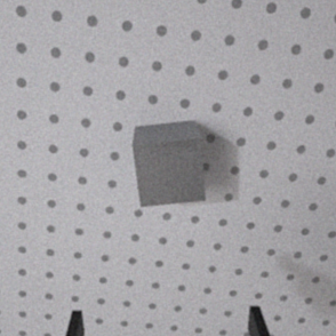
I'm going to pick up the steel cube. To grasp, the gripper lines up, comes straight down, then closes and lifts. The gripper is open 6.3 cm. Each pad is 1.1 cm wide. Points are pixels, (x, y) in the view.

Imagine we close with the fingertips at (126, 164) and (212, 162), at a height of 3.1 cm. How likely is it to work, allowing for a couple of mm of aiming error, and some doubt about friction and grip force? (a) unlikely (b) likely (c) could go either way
b
